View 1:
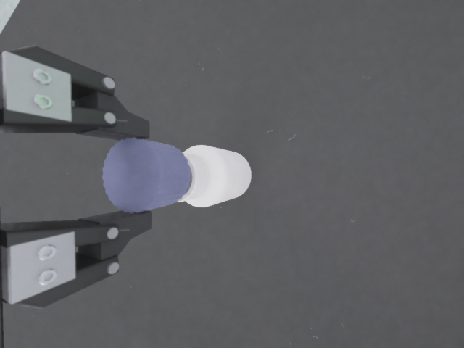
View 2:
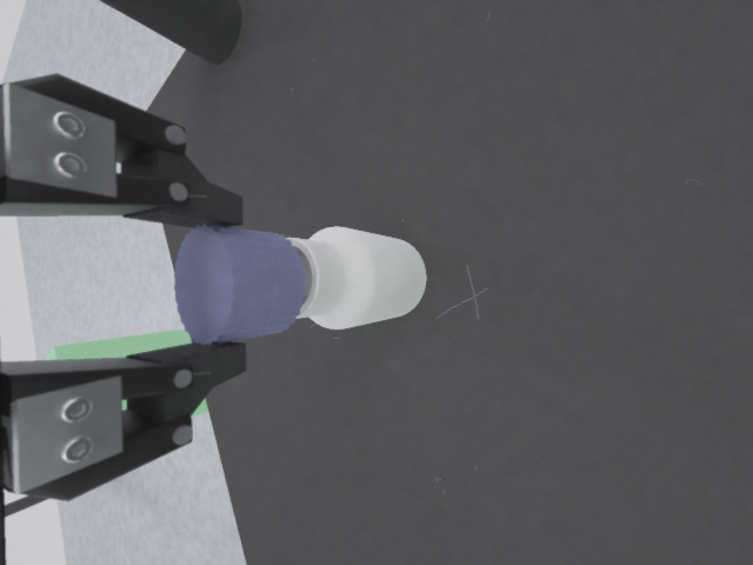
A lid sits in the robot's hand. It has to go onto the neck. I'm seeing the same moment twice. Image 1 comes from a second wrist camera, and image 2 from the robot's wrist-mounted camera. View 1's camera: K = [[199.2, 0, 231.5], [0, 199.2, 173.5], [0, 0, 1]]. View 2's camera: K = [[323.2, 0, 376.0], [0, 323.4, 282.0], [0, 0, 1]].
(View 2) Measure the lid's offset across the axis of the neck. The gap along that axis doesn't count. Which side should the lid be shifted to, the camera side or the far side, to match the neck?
The far side, 1 mm.

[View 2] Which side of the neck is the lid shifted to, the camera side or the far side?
The camera side, 1 mm.

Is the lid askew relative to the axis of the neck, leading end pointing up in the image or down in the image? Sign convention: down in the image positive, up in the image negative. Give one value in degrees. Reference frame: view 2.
0

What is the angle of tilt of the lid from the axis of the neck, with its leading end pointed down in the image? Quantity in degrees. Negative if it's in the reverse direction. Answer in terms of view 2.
0

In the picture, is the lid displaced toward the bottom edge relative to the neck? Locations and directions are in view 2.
Yes

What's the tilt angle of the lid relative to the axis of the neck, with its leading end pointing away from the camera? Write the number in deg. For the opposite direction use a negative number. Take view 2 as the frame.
-4
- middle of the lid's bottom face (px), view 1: (164, 174)
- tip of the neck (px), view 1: (175, 177)
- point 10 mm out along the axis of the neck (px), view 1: (164, 177)
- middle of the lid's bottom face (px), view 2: (271, 283)
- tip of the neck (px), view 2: (287, 278)
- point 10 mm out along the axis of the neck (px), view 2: (267, 278)
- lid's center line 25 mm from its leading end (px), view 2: (208, 284)
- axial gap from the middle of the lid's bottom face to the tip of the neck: 9 mm
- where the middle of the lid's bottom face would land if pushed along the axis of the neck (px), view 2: (289, 282)
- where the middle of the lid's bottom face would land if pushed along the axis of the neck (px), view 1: (173, 174)

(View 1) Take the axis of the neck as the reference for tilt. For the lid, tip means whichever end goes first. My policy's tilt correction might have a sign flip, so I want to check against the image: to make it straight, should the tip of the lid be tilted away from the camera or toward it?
The tip should be tilted toward the camera.
